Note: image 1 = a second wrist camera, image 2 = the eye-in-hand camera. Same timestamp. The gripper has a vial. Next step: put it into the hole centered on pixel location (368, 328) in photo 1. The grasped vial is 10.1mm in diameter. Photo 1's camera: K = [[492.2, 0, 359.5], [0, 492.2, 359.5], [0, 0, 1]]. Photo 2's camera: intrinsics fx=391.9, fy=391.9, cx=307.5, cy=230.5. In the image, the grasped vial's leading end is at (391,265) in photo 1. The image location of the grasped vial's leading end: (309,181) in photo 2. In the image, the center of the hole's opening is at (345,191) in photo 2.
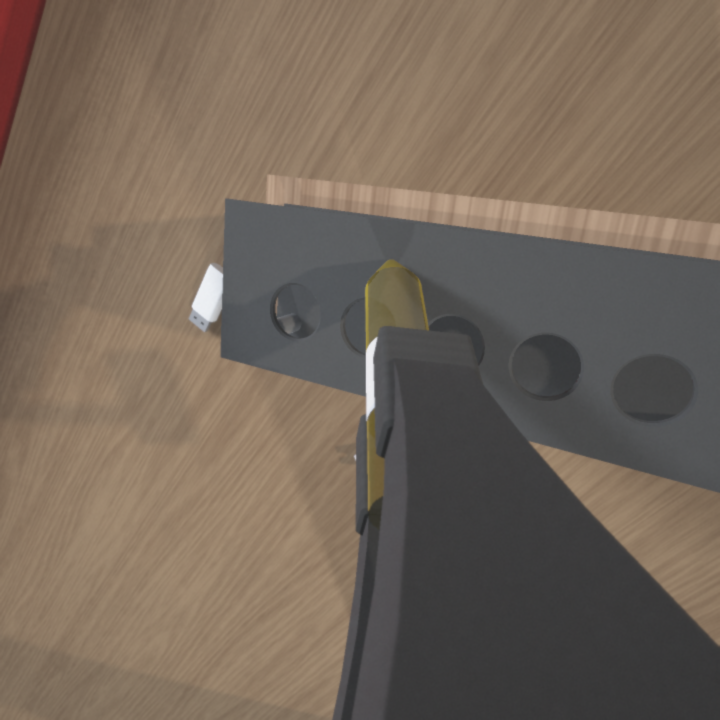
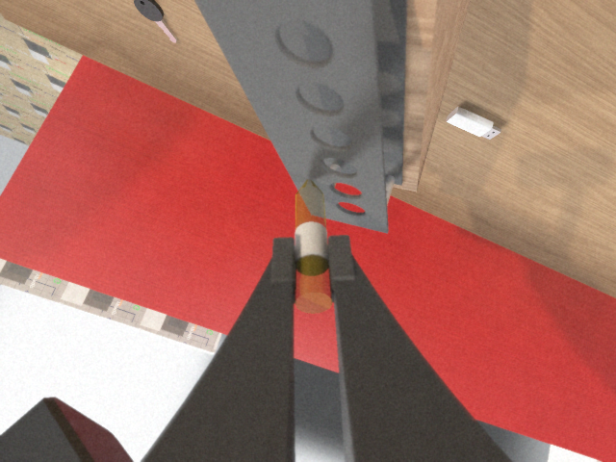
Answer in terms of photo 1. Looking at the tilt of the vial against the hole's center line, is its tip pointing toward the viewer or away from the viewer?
away

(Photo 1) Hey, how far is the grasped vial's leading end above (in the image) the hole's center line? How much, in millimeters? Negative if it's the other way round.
10.3

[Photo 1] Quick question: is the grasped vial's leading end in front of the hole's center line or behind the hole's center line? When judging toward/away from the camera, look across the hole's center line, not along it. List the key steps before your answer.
Photo 1: tip at (391,265), hole at (368,328)
Photo 2: tip at (309,181), hole at (345,191)
Let g be the gap along the axis, d the offset away from photo 1's camera, and s the offset downward in photo 1
s ≈ -10.3 mm
In photo 1 it looks -9.1 mm out along the axis: 0.42 g + 0.9 d + 0.11 s = -9.1
In photo 2 it looks 0.8 mm out along the axis: 0.93 g + 0.28 d - 0.25 s = 0.8
Solving: g = 0.9 mm, d = -9.3 mm
Final answer: in front

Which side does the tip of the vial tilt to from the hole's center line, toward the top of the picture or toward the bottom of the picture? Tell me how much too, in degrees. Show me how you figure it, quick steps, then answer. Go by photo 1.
Tip at (391,265)
10 mm back along its center line: (393,294)
If it were straight, that would be at (371,268)
The difference has a component of 31.4 px toward the bottom of the picture
At about 5.77 px/mm, that's 31.4 / 5.77 = 5.4 mm
Its rear end leans asin(5.4 / 10) = 33° that way, so its tip points toward the top of the picture
Final answer: 33° up

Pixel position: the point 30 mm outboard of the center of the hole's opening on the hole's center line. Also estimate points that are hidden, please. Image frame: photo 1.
(292,364)

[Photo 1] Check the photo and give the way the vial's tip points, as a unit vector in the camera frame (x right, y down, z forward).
[0.00, -0.66, 0.75]

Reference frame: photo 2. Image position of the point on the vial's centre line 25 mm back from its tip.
(310,230)

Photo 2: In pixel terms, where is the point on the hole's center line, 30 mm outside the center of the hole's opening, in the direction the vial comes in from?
(320,268)

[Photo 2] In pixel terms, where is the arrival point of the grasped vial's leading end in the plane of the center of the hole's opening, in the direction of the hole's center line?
(309,179)

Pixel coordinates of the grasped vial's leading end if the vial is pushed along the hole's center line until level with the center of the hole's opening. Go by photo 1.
(392,264)
